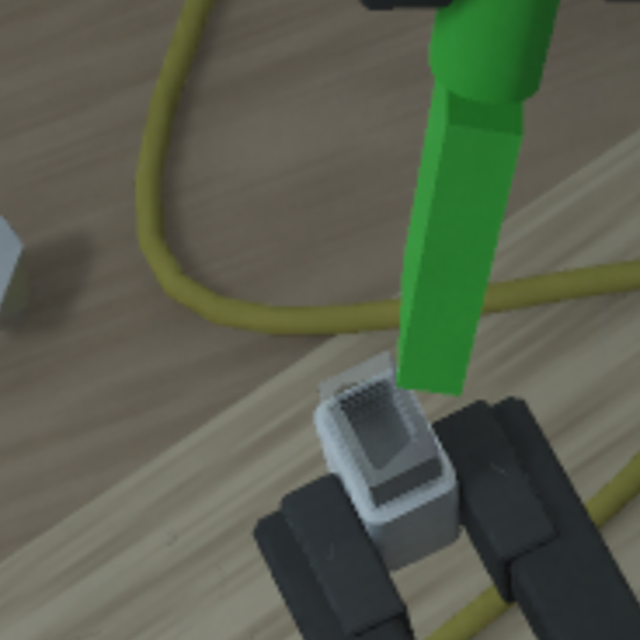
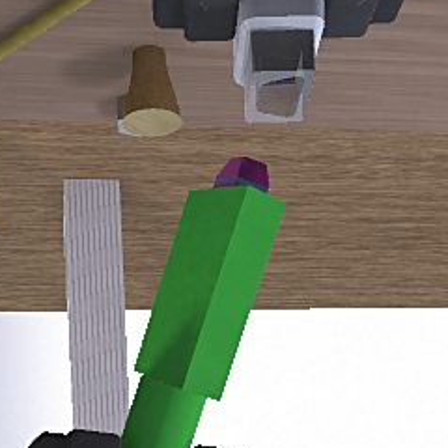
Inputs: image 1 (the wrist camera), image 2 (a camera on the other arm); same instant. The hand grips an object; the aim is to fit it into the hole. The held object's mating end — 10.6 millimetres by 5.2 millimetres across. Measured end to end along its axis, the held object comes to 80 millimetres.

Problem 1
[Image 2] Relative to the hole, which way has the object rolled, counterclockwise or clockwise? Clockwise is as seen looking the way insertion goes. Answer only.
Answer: Clockwise

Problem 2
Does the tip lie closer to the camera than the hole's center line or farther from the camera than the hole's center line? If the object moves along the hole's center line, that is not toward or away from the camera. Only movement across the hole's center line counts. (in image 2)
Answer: Closer

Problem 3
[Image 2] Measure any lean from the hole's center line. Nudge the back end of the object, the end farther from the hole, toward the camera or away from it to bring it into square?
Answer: Toward the camera

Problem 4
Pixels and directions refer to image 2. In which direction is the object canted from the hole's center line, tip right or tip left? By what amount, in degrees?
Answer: Right, 21 degrees
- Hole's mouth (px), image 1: [378, 418]
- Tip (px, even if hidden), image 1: [423, 366]
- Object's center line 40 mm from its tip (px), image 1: [495, 13]
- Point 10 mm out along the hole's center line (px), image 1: [369, 376]
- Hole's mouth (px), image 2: [278, 97]
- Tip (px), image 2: [246, 162]
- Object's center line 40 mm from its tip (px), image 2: [165, 412]
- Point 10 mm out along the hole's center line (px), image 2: [281, 160]
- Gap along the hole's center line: 11.1 mm
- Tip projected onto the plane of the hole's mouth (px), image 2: [243, 90]
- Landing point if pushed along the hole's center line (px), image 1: [430, 414]

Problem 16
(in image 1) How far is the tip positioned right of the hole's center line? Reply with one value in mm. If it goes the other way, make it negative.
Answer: +6.1

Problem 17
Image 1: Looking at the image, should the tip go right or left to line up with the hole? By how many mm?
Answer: Left, 6.1 mm
